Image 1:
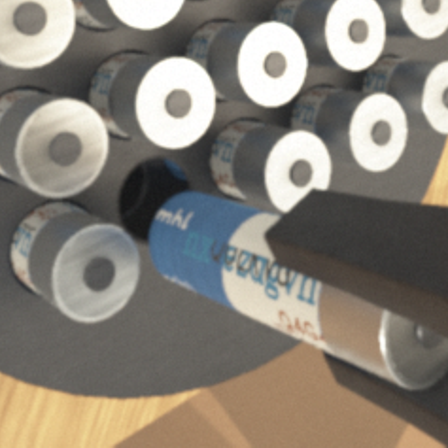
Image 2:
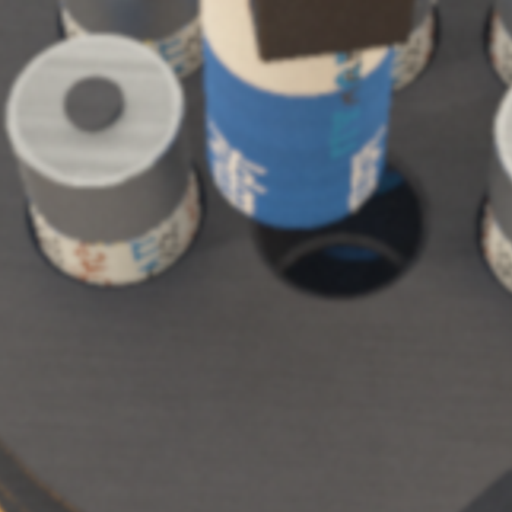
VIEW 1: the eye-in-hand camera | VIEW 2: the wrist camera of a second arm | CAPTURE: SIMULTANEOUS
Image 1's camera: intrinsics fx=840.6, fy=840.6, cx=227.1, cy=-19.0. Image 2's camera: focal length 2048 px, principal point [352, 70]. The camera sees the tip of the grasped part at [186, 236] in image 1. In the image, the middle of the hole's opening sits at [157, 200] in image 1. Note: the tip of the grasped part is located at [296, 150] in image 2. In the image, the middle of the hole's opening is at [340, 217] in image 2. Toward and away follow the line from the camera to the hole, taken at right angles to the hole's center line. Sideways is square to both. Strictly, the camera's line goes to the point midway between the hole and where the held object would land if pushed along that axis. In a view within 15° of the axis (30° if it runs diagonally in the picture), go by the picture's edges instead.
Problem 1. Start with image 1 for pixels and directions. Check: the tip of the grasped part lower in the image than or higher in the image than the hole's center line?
Lower
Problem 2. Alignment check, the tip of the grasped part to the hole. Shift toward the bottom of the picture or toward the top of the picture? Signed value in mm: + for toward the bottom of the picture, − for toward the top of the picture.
-5
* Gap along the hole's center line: 19 mm
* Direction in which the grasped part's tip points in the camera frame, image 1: [-0.58, 0.05, 0.81]
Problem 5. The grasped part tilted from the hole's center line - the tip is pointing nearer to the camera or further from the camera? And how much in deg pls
2° nearer
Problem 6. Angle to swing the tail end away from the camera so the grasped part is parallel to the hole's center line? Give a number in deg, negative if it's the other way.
-2
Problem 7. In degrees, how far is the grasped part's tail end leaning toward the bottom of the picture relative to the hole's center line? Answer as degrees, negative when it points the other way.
-2
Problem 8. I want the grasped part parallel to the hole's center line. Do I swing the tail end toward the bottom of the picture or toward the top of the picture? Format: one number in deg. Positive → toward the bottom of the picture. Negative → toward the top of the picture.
2
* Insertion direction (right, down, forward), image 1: [-0.55, 0.03, 0.84]
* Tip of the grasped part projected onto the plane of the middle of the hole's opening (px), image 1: [143, 217]
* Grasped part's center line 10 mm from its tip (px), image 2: [297, 100]
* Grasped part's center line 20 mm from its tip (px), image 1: [243, 256]
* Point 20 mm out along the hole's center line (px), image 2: [338, 128]
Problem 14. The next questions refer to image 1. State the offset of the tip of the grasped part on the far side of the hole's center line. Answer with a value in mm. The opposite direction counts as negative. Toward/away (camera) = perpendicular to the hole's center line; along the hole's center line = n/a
-1
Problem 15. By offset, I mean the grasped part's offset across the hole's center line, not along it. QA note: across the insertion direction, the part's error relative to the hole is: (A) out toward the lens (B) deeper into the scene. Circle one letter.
A
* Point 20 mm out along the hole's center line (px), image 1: [202, 217]
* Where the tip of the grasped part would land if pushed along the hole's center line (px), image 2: [301, 235]
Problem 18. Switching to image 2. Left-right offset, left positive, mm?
4 mm
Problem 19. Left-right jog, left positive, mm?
-4 mm
